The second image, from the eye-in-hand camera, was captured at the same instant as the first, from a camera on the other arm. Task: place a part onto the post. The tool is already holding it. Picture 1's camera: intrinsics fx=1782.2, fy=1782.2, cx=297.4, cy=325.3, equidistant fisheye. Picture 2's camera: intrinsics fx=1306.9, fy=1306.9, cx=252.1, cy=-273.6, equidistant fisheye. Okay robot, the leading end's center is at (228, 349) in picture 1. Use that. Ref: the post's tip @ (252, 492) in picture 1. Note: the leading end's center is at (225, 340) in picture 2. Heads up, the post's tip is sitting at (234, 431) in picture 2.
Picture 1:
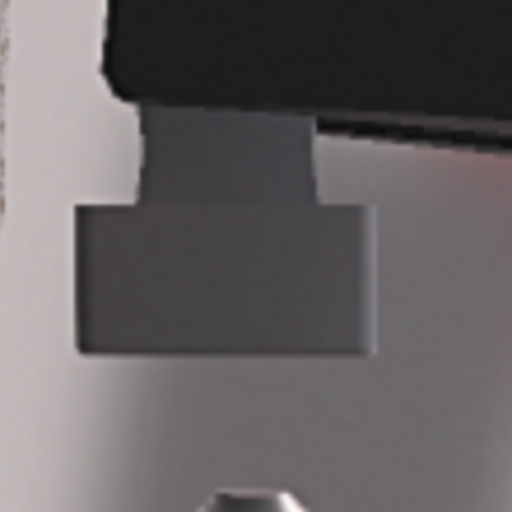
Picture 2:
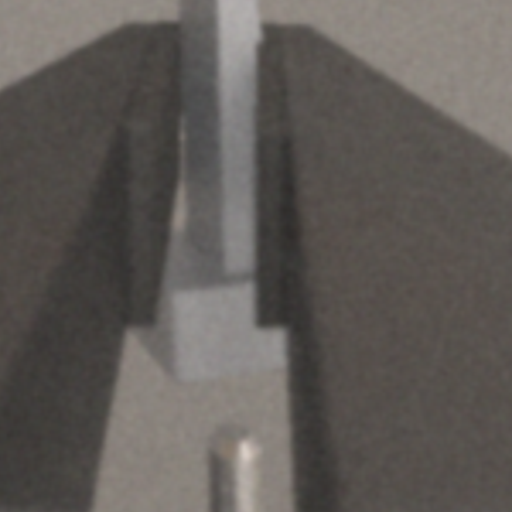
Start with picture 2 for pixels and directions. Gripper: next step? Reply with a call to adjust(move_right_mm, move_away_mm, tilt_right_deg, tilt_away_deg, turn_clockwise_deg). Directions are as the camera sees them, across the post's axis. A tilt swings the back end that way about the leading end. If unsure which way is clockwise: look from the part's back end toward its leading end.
adjust(0.6, -1.4, 0, 0, 1)
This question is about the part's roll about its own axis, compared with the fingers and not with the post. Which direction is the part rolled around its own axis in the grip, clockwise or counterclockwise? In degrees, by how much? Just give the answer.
Counterclockwise, 21°
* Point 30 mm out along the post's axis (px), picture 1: (252, 18)
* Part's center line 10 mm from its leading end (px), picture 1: (228, 190)
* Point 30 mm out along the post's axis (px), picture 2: (226, 132)
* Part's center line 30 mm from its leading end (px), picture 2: (217, 31)
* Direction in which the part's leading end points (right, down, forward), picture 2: [0.02, 1.00, -0.09]
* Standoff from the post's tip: 9 mm
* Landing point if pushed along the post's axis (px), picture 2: (228, 425)
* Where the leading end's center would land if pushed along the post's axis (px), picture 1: (229, 492)
